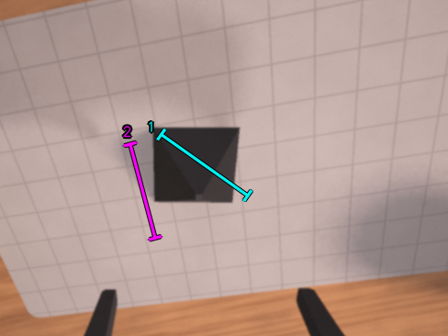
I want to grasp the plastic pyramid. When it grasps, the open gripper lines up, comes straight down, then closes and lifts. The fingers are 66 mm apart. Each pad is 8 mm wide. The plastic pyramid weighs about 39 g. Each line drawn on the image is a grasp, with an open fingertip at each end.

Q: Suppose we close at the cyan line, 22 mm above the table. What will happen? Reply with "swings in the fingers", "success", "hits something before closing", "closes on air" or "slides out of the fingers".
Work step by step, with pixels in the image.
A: Open fingertips: [161, 134] and [247, 195]
Way in: clear.
The fingers overlap it by 12 mm from their tips.
They meet a corner or a slope.
That's too steep for friction to hold.
Answer: slides out of the fingers
